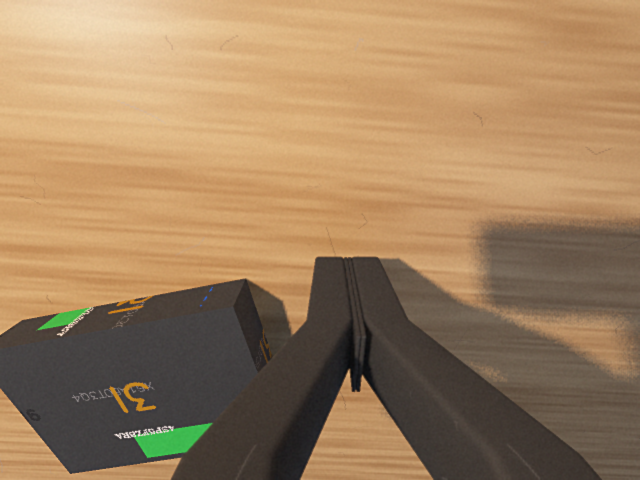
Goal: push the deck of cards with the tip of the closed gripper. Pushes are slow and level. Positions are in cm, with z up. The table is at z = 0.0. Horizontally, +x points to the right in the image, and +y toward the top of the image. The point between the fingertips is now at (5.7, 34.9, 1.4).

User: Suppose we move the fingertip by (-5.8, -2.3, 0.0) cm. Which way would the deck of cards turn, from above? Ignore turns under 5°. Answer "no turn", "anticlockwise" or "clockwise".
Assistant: anticlockwise
